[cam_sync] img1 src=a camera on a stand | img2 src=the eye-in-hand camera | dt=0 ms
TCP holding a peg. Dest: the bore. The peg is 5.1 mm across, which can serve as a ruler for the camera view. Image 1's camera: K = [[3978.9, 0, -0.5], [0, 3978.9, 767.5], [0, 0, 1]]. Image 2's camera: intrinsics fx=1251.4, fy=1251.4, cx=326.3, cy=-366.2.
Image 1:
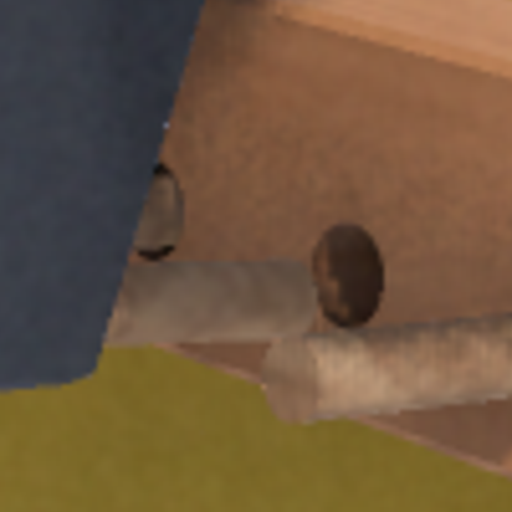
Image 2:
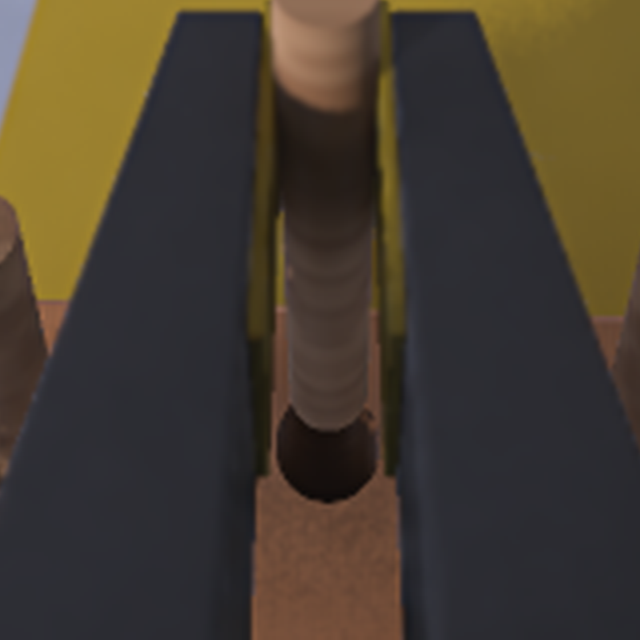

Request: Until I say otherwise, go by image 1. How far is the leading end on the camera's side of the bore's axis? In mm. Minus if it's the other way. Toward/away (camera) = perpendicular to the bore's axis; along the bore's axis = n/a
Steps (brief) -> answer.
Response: Image 1: leading end at [290, 298], bore at [347, 275]
Image 2: leading end at [328, 387], bore at [327, 443]
Let g be the gap along the axis, d the offset away from image 1's camera, and s the offset downward in image 1
s ≈ 1.1 mm
In image 1 it looks 3.7 mm out along the axis: 0.74 g + 0.68 d = 3.7
In image 2 it looks 0.0 mm across the axis (right is positive): 0.97 d - 0.26 s = 0.0
Solving: g = 4.7 mm, d = 0.3 mm
Final answer: -0.3
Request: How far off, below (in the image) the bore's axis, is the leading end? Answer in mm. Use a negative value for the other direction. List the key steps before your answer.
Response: Leading end at [290, 298], bore at [347, 275]
Gap along the axis ≈ 4.8 mm
Pushed straight in, it lands at [345, 293]
Its miss has a component of 17.6 px down in the image
Scale that way ≈ 15.46 px/mm
Offset = 17.6 / 15.46 = 1.1 mm
Final answer: 1.1
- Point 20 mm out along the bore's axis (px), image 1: [110, 297]
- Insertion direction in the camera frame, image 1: [0.79, -0.14, 0.60]
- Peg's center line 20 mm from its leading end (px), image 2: [327, 218]
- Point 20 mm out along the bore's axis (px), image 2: [328, 271]
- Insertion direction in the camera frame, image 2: [0.00, 0.84, 0.54]
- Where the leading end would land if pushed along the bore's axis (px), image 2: [328, 424]
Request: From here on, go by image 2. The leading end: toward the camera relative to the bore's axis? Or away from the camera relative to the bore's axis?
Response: Away
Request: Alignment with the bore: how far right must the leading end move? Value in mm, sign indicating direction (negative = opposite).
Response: 0.0
